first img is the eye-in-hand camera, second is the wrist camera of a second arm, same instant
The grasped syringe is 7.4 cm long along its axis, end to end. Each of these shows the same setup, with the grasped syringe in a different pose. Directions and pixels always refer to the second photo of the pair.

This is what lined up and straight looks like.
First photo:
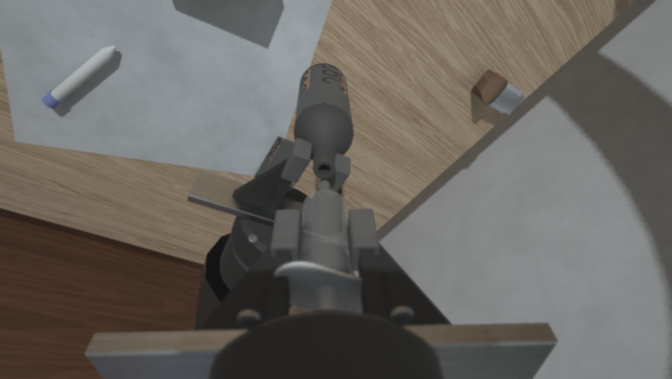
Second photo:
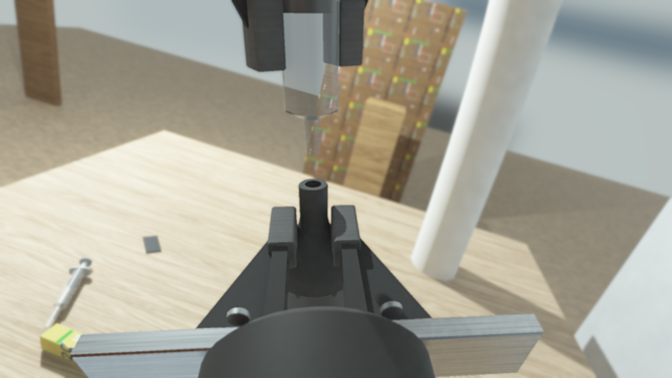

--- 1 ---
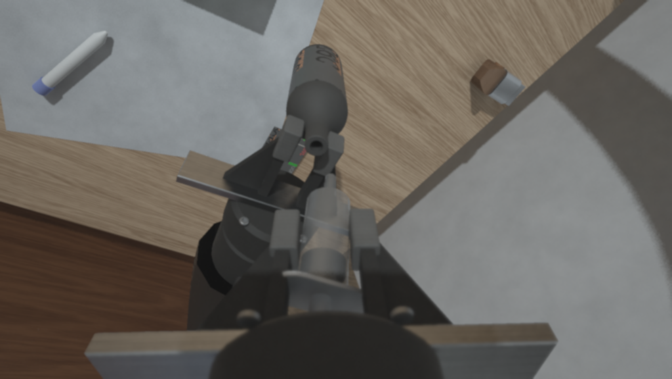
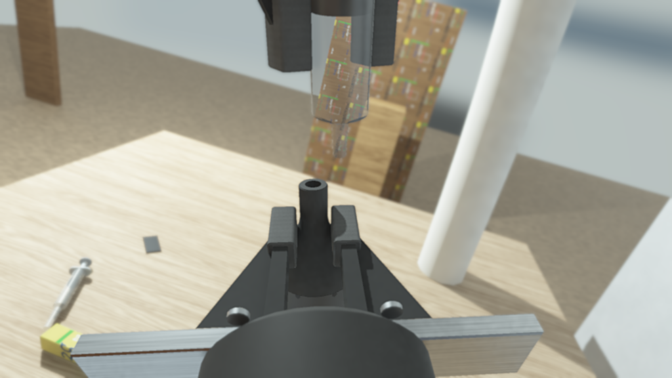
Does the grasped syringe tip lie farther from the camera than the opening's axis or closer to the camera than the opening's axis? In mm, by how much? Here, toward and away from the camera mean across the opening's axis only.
closer, 5 mm
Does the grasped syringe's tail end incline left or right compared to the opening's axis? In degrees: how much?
left, 1°
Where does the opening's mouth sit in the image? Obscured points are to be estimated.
(313, 184)

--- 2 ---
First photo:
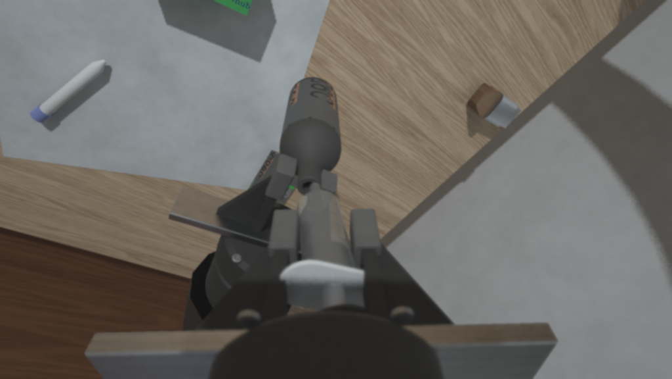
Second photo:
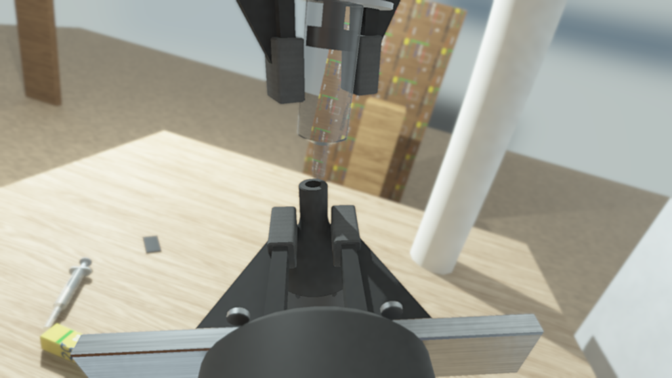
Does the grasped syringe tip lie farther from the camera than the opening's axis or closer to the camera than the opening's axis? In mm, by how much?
farther, 3 mm
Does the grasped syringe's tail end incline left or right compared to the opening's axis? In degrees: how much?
right, 6°
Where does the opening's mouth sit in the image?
(313, 184)

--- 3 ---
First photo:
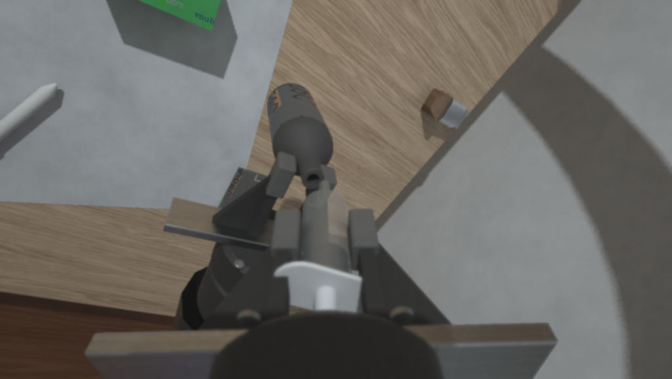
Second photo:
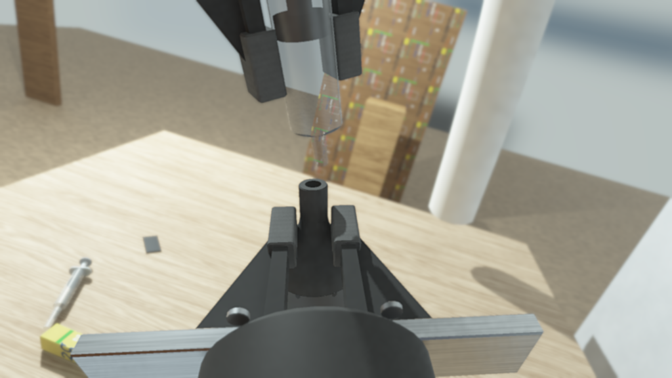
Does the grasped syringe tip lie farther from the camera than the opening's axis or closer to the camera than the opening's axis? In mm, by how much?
farther, 2 mm
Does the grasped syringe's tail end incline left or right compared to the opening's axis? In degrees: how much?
left, 7°
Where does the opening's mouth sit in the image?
(313, 184)
